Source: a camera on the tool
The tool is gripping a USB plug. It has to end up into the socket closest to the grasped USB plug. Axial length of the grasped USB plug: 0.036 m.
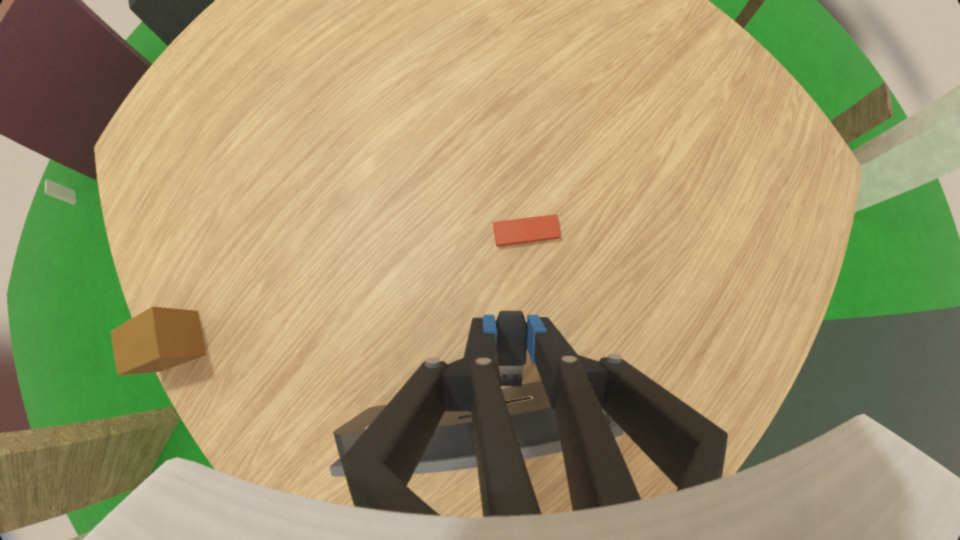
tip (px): [509, 384]
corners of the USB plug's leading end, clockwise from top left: [496, 382], [521, 382], [522, 386], [496, 386]
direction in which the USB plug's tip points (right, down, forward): [0.00, 0.99, 0.16]
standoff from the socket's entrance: 8.6 mm
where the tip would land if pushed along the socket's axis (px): [512, 401]
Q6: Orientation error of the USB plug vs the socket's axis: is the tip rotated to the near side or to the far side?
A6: far side
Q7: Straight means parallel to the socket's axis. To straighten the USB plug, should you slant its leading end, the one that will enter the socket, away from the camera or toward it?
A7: toward
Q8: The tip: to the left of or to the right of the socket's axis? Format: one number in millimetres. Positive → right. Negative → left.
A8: -2.9
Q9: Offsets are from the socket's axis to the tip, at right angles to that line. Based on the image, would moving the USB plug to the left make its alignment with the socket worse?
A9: Yes
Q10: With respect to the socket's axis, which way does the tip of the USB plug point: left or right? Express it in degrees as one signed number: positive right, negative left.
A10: -11
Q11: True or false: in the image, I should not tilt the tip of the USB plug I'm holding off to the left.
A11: True
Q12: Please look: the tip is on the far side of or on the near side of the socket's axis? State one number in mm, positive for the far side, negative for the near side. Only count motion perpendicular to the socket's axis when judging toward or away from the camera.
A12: 0.0
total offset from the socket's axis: 2.9 mm
